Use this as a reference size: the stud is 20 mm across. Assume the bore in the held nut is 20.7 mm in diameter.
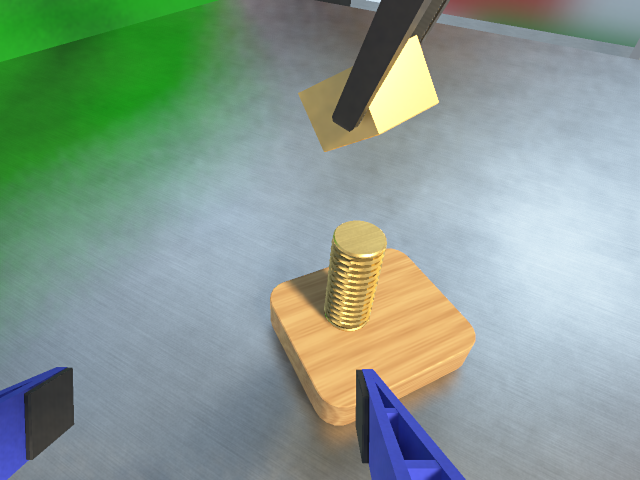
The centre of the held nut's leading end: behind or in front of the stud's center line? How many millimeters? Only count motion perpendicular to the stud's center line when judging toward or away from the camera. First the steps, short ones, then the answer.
Lower end at (378, 123), stud at (360, 236)
Gap along the axis ≈ 43.4 mm
Pushed straight on, it lands at (359, 236)
Its miss has a component of 0.1 px away from the viewer
Scale that way ≈ 1.85 px/mm
Offset = 0.1 / 1.85 = 0.1 mm
Final answer: Behind, 0.1 mm
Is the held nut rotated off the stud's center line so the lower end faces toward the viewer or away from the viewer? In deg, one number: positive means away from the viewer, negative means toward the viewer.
-16
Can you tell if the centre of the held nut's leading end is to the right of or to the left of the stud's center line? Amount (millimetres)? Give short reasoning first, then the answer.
Lower end at (378, 123), stud at (360, 236)
Gap along the axis ≈ 43.4 mm
Pushed straight on, it lands at (359, 236)
Its miss has a component of 0.6 px to the left
Scale that way ≈ 2.82 px/mm
Offset = 0.6 / 2.82 = 0.2 mm
Final answer: Left, 0.2 mm
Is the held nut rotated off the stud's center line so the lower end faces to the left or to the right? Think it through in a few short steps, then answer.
Lower end at (378, 123)
10 mm back along its center line: (365, 89)
If it were straight, that would be at (384, 89)
The difference has a component of 19.0 px to the left
At about 3.69 px/mm, that's 19.0 / 3.69 = 5.1 mm
Its back end leans asin(5.1 / 10) = 31° that way, so its lower end points to the right
Final answer: Right
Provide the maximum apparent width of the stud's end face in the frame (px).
51 px
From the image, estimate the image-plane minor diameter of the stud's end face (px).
33 px
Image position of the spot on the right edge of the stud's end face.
(385, 241)
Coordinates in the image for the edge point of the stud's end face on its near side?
(357, 254)
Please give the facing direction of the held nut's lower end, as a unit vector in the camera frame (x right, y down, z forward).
[0.42, 0.85, 0.31]
